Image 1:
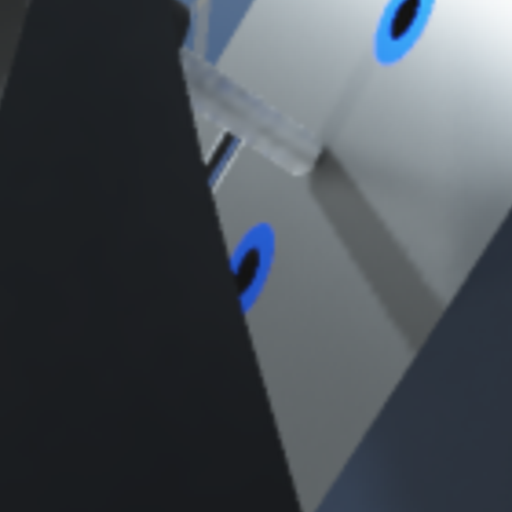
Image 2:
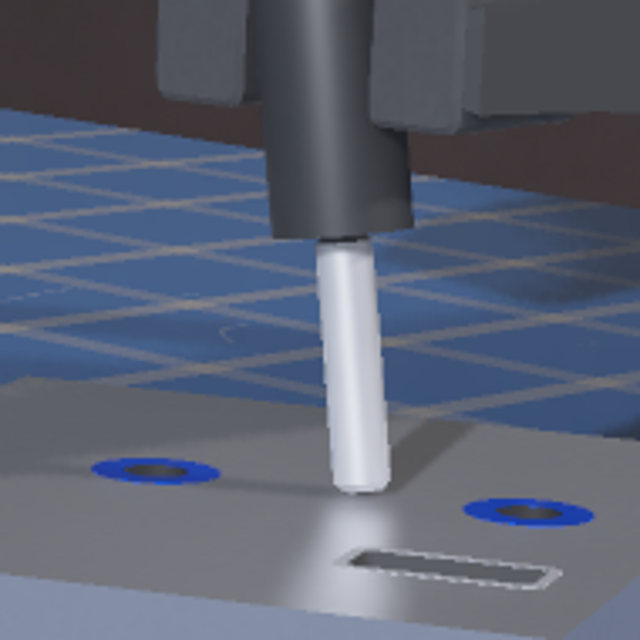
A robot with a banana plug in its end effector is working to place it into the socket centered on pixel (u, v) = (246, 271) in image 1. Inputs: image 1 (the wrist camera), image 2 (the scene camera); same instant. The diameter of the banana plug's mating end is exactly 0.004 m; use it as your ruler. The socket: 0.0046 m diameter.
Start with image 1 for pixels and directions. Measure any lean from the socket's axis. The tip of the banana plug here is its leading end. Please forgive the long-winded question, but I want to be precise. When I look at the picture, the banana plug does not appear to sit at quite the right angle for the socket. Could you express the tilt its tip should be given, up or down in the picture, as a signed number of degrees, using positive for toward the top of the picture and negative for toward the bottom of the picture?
+7°
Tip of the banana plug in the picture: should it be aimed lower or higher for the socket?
higher
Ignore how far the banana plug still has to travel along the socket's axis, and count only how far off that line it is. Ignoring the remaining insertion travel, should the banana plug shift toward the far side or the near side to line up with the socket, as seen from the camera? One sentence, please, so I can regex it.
It should shift toward the far side.
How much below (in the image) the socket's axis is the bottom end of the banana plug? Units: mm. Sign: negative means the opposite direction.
-11
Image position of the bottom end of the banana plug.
(310, 159)
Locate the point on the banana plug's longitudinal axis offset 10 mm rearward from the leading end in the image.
(225, 101)
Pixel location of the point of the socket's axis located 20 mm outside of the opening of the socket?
(50, 182)
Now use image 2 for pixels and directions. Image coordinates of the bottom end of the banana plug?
(362, 489)
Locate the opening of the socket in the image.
(528, 512)
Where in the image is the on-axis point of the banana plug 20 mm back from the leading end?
(340, 203)
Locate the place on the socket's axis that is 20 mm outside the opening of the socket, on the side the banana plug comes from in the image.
(545, 225)
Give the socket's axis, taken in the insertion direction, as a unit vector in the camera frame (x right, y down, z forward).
[-0.05, 0.98, 0.20]
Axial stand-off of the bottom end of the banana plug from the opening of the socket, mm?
0 mm
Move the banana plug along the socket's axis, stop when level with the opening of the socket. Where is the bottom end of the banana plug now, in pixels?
(362, 495)
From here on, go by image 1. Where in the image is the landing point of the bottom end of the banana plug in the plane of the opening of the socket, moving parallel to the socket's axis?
(314, 160)
